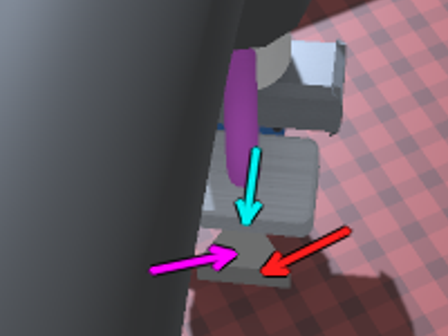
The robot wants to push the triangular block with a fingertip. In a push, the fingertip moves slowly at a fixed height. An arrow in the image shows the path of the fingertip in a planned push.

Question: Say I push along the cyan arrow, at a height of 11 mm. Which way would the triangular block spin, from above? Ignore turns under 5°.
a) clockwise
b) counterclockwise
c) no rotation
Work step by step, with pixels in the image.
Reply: The push goes from [256, 150] to [246, 221].
In the image, it goes mostly down.
The center of mass is at [243, 253].
The push's line passes through the center of mass.
Pushing down, through the center of mass, slides it with almost no turn.
Answer: c
